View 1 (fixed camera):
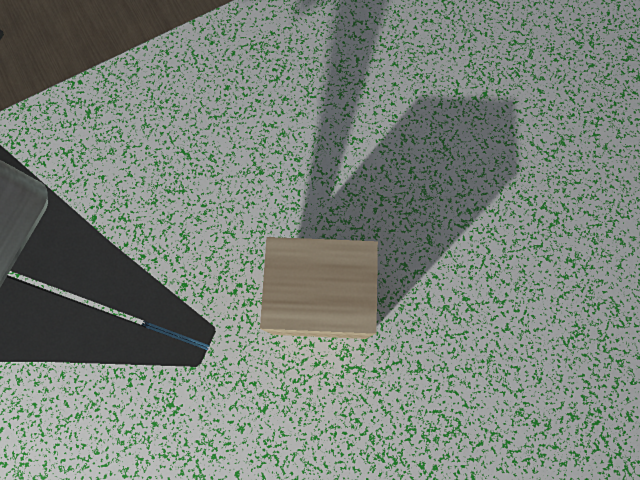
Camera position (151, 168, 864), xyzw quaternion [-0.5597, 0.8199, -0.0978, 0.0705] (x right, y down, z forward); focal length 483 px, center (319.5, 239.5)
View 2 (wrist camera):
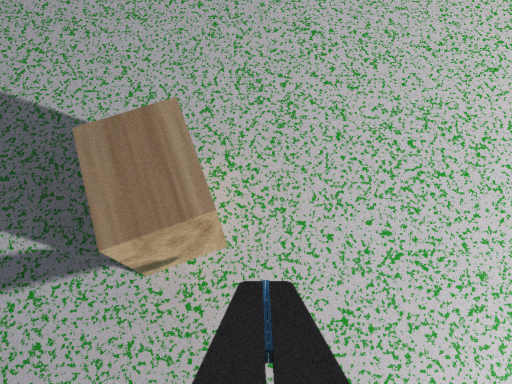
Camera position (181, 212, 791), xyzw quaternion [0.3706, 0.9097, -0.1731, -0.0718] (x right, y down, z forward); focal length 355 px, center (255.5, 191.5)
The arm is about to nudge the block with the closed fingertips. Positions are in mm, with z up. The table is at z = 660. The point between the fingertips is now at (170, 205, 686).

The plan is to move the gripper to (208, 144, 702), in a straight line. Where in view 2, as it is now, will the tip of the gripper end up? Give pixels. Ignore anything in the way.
(0, 209)

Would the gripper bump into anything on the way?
Yes.
